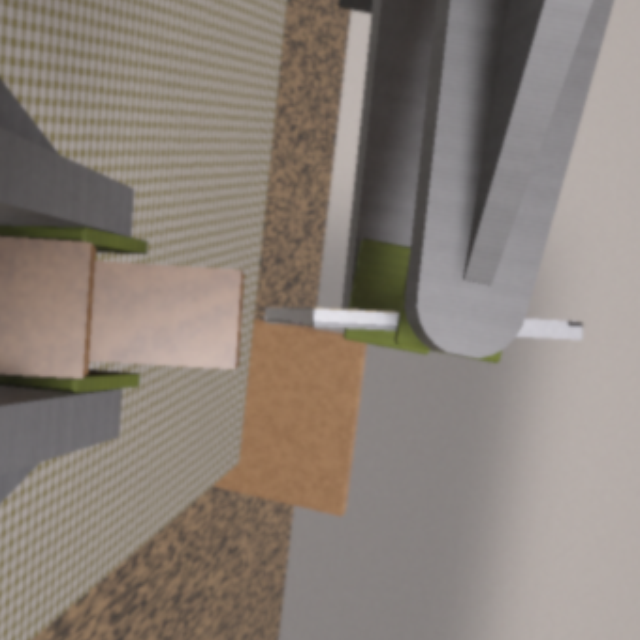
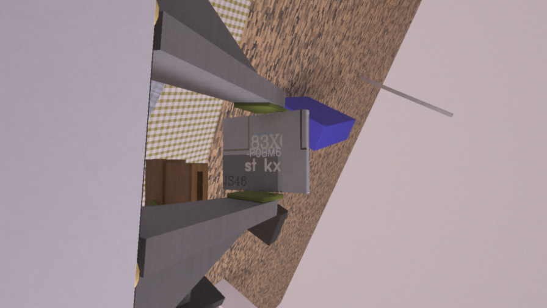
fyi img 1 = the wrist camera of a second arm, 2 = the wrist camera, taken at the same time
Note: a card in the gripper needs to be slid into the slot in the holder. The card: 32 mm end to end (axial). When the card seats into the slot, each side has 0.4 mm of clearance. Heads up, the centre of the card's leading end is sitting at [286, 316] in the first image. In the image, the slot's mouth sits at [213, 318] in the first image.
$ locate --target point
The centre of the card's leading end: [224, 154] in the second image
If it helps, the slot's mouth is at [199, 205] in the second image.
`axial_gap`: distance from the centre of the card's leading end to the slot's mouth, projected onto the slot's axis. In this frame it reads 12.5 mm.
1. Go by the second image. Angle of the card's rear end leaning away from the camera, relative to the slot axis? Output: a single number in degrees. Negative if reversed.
-1
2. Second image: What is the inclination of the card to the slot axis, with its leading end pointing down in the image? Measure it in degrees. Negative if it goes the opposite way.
0
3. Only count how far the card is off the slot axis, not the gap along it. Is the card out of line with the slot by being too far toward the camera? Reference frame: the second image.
Yes
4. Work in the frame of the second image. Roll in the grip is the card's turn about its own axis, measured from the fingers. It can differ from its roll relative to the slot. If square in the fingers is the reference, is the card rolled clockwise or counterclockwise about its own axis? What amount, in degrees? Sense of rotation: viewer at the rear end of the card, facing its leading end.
0°
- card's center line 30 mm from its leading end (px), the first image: [517, 327]
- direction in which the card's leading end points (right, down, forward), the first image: [-1.00, -0.05, -0.08]
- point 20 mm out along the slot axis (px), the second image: [243, 209]
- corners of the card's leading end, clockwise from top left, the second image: [222, 118], [226, 119], [226, 189], [222, 189]
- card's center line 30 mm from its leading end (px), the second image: [301, 151]
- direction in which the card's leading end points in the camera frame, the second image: [-0.83, 0.03, 0.56]
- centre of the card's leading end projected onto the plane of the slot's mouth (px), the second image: [198, 154]
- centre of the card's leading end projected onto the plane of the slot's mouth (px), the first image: [187, 310]
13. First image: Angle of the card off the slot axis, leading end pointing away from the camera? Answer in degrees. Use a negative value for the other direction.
0
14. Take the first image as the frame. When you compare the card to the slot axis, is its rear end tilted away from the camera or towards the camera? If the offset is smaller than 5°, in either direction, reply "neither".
neither
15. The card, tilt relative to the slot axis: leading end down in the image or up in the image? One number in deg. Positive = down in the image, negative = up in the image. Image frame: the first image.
1
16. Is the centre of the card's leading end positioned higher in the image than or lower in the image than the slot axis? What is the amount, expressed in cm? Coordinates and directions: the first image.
higher, 0.08 cm
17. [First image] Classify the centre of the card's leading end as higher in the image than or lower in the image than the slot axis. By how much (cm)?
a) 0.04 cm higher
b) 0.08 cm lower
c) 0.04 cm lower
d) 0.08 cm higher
d
